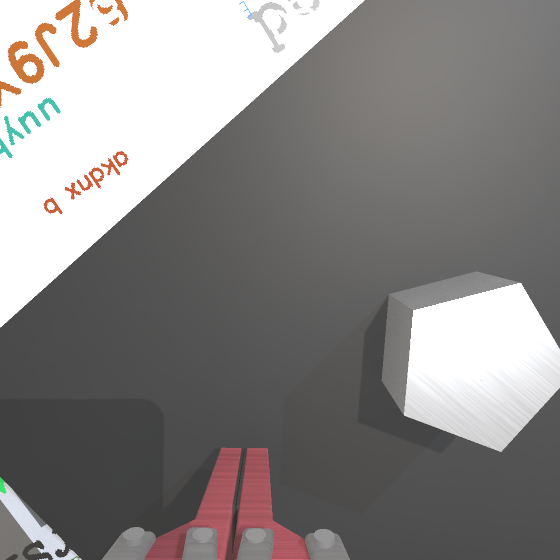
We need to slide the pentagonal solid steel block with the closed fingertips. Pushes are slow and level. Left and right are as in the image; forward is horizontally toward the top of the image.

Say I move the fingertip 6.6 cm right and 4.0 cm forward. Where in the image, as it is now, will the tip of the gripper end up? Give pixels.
[456, 352]

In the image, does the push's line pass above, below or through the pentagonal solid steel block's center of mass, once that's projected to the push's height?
Through it

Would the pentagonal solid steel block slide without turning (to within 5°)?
Yes
